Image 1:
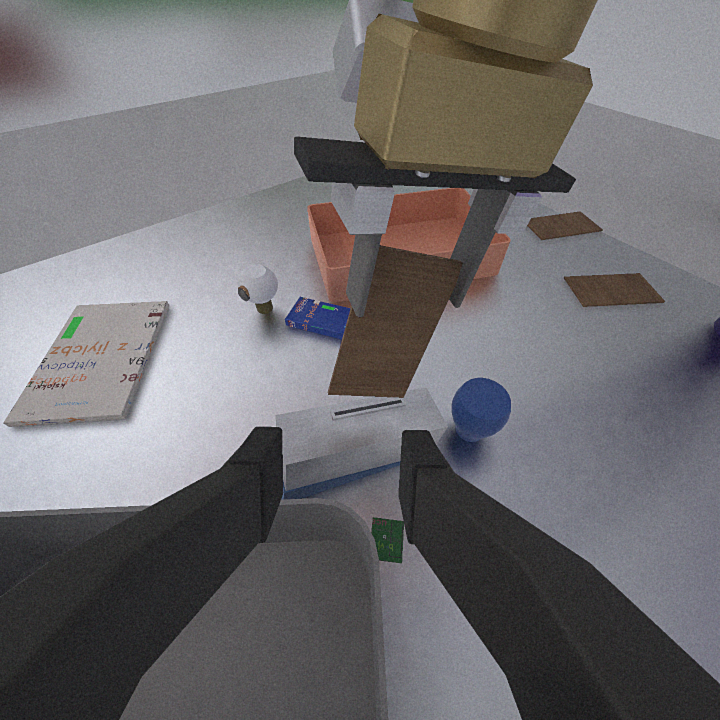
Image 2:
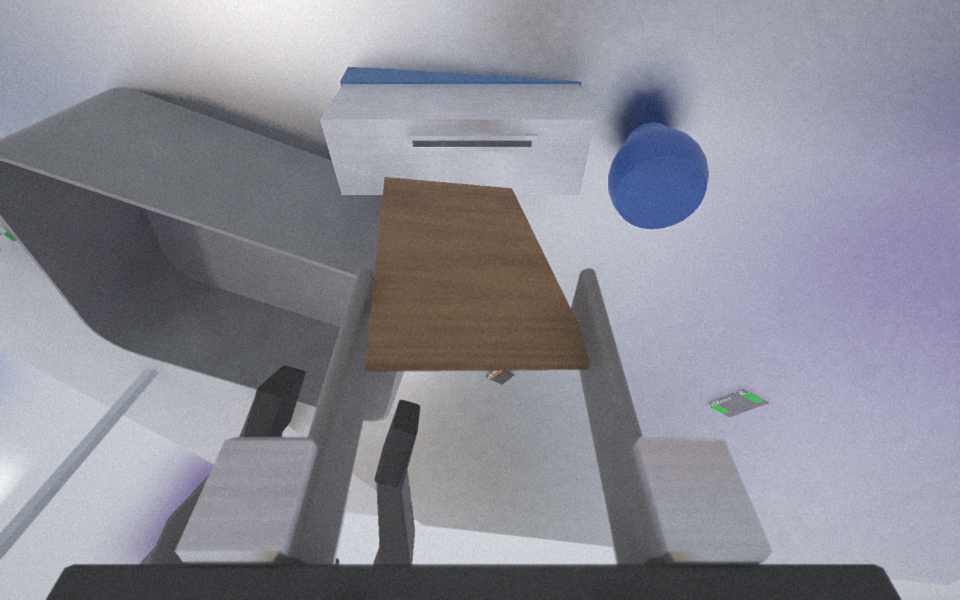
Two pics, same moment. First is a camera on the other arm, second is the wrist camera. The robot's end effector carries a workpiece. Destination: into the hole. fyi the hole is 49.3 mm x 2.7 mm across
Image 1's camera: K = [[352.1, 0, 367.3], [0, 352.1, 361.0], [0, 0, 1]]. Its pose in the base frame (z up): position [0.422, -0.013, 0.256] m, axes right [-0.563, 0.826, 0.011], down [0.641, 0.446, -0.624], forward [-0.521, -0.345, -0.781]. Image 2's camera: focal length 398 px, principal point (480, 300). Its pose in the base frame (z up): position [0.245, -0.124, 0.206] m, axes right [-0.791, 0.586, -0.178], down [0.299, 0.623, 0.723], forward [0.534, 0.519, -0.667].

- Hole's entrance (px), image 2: (472, 143)
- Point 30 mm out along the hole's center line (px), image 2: (471, 182)
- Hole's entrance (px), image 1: (369, 407)
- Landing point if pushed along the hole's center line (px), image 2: (452, 155)
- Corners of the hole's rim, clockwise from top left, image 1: (334, 412), (401, 399), (402, 402), (335, 415)

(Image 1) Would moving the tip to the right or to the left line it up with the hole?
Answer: Right
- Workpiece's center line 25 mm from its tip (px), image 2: (456, 215)

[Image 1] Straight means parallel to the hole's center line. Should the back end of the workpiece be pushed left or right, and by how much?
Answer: Left, 3°

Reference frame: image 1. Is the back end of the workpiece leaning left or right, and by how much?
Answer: Right, 3°

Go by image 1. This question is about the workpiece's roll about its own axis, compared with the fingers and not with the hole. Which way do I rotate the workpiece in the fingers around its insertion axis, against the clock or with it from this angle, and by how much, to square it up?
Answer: Against the clock, 9°
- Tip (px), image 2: (450, 185)

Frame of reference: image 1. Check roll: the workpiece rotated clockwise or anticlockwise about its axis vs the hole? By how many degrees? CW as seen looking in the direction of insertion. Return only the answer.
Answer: 9° clockwise

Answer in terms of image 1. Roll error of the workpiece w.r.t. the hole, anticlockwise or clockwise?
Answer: Clockwise
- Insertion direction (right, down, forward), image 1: [-0.18, 0.66, 0.73]

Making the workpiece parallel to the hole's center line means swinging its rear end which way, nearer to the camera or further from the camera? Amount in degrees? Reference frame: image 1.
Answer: 11° nearer

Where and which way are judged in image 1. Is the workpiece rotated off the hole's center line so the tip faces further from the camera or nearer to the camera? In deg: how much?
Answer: 11° nearer
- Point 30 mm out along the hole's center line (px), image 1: (378, 379)

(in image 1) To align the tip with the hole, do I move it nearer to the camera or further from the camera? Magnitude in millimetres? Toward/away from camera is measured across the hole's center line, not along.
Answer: 9.0 mm further

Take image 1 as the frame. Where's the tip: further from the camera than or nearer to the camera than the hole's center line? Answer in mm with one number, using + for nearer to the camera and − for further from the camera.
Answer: 9.0
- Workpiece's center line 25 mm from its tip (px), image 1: (378, 364)
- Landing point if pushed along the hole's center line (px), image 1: (360, 415)
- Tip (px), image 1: (366, 395)

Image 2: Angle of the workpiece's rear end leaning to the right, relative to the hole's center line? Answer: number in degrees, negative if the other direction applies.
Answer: 7
